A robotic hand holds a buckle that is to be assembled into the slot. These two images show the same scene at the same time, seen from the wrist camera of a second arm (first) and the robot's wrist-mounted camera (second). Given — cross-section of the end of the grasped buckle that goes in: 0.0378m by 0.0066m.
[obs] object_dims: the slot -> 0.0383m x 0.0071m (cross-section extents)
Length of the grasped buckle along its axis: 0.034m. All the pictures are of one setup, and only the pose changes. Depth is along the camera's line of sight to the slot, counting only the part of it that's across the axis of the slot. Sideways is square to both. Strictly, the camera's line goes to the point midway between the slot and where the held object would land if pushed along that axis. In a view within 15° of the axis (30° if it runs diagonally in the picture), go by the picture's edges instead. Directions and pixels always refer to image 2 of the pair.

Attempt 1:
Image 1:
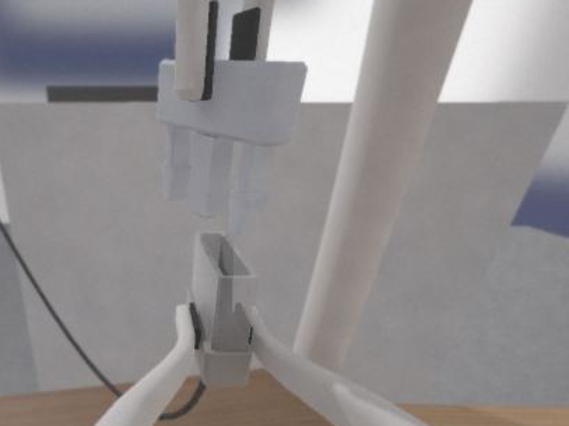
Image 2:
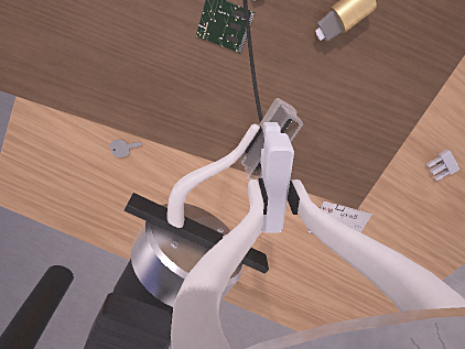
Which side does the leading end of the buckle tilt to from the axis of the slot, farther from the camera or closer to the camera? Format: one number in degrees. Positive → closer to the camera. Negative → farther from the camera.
4.6

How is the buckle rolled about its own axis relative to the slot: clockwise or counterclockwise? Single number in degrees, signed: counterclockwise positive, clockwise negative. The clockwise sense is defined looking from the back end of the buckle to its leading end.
29.0

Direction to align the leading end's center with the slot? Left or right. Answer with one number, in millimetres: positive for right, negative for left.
3

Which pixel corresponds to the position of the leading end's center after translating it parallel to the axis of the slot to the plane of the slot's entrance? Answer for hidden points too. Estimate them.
(264, 147)

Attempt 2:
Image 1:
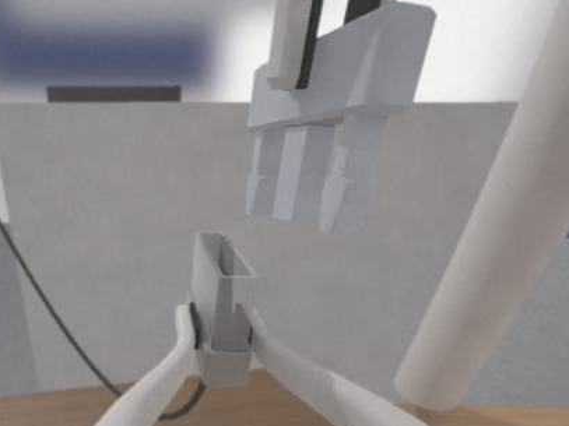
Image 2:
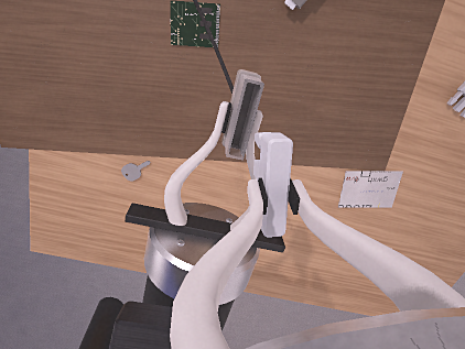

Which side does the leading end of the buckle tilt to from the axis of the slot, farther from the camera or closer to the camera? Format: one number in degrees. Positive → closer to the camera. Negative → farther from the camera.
-4.4

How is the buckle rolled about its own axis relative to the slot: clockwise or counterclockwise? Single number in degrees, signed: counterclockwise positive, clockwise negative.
12.6

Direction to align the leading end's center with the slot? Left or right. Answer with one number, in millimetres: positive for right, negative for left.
0

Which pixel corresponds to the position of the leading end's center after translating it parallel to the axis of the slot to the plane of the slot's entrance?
(256, 157)

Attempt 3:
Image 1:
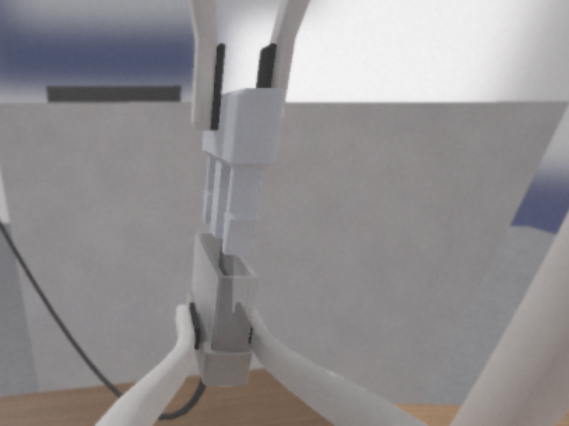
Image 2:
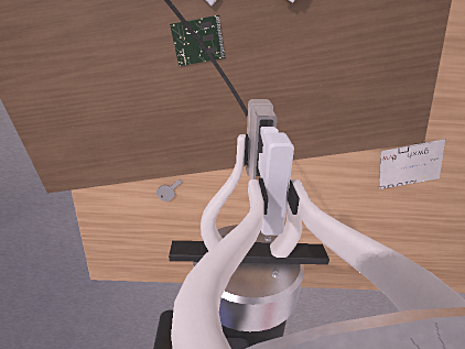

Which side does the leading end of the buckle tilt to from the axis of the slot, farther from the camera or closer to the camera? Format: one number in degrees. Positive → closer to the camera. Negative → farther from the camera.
0.0

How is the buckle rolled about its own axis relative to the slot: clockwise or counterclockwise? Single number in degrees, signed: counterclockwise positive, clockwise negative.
0.0

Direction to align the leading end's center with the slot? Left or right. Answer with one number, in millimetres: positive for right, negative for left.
0

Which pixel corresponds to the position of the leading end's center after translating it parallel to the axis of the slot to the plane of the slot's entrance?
(264, 156)

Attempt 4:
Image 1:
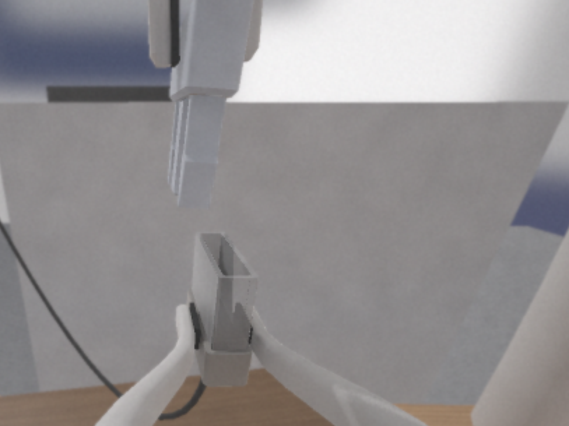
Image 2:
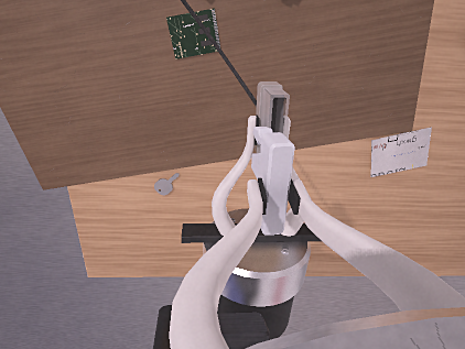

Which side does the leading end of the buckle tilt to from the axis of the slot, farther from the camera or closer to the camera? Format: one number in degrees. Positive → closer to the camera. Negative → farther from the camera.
2.1

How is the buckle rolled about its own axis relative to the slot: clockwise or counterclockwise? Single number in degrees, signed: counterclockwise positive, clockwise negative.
-0.2

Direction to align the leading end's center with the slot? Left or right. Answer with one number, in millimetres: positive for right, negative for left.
15

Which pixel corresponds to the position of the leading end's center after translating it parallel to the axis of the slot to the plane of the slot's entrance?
(252, 147)

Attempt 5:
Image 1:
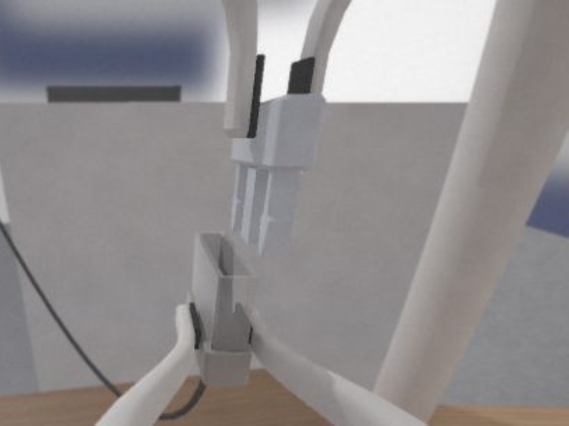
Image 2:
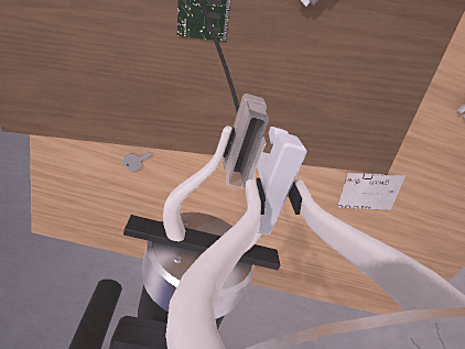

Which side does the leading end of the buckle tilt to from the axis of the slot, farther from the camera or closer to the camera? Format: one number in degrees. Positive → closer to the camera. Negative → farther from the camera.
-2.7

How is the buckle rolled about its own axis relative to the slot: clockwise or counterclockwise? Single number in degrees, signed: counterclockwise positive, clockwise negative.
-0.1

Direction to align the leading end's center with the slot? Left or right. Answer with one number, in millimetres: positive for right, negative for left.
-9

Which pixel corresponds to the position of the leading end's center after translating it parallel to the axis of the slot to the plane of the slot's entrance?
(264, 157)
